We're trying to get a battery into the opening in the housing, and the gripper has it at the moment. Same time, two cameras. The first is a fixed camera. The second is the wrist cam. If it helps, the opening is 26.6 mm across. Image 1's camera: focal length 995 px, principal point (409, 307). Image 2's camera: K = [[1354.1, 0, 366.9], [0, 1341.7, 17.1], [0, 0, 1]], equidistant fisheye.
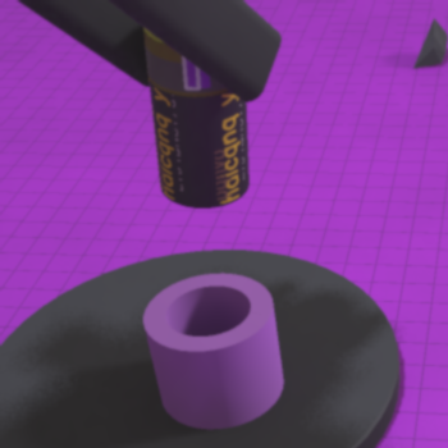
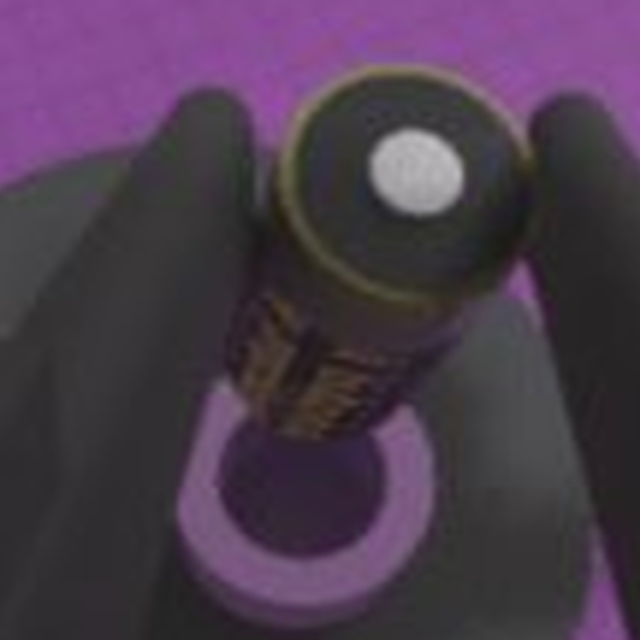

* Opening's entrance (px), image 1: (208, 310)
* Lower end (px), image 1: (205, 184)
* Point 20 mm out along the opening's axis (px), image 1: (198, 258)
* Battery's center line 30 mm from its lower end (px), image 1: (198, 93)
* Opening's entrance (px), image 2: (303, 477)
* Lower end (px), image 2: (321, 345)
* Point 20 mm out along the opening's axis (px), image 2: (310, 445)
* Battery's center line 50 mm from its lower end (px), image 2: (414, 178)
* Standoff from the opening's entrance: 41.6 mm
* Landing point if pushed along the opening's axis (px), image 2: (304, 429)
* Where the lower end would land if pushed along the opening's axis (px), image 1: (224, 297)

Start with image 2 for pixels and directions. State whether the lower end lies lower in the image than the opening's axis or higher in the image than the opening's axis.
Higher

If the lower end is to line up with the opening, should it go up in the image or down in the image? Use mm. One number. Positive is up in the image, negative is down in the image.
-7.8

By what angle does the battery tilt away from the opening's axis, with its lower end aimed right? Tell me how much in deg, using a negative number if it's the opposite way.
-6.4

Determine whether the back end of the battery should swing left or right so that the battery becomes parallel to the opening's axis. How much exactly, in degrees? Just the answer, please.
Left, 6.4 degrees

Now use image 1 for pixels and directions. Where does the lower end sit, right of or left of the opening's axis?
Right
